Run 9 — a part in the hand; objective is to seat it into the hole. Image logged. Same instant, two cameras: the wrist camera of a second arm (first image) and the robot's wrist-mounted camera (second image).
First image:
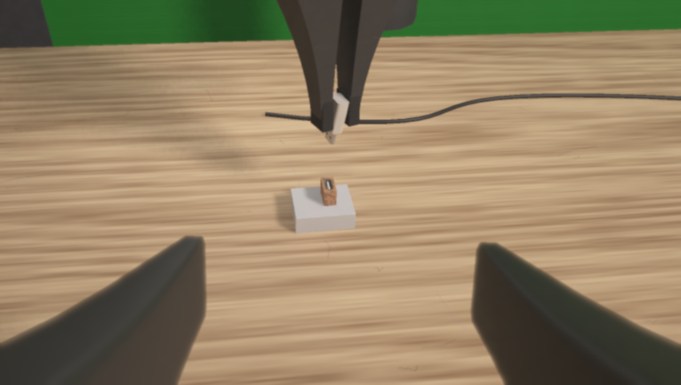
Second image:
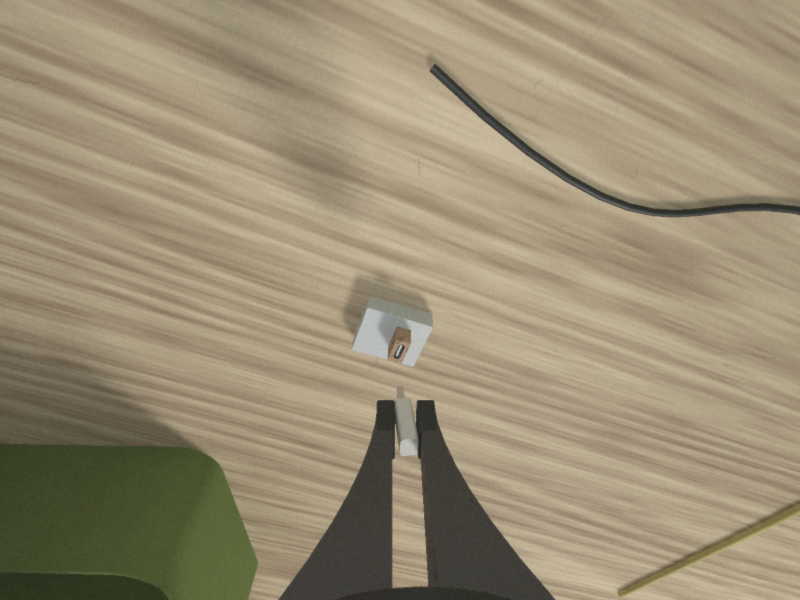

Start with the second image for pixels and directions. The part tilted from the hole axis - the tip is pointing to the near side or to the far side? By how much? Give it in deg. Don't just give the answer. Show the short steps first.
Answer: If it were straight, the part would be seen about 46° from end-on
It's seen about 51° from end-on
Its rear end leans 51 - 46 = 5° to the far side, so its tip points to the near side
Answer: near side, 5 degrees
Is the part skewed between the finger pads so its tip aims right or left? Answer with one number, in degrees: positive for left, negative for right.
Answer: 7
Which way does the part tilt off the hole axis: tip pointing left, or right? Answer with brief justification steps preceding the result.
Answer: Tip at (399, 392)
20 mm back along its center line: (407, 435)
If it were straight, that would be at (398, 433)
The difference has a component of 8.7 px right
At about 2.8 px/mm, that's 8.7 / 2.8 = 3.1 mm
Its rear end leans asin(3.1 / 20) = 9° that way, so its tip points left
Answer: left
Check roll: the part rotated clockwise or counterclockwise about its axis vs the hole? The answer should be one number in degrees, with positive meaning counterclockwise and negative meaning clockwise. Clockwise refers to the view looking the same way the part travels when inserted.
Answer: 19
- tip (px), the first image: (329, 140)
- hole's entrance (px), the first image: (328, 184)
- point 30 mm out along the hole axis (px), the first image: (329, 136)
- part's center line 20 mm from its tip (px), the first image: (337, 106)
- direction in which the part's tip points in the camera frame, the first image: [-0.20, 0.77, 0.60]
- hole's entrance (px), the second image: (399, 351)
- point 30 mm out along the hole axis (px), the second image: (397, 402)
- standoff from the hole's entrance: 26.4 mm
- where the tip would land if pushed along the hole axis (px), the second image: (400, 348)
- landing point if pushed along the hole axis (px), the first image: (328, 182)
